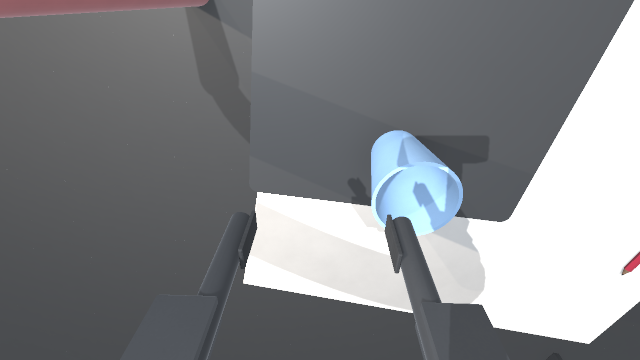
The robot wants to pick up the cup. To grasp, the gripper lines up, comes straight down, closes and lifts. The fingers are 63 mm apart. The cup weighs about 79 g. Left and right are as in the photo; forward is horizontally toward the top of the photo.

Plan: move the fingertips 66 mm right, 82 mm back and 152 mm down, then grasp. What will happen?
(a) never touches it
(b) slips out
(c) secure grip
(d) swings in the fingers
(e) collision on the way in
c

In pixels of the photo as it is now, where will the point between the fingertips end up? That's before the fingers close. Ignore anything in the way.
[386, 193]

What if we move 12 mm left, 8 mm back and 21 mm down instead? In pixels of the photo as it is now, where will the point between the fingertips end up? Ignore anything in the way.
[300, 207]

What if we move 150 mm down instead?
[323, 117]

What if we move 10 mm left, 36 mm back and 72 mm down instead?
[309, 198]

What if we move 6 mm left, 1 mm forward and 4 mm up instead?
[308, 225]
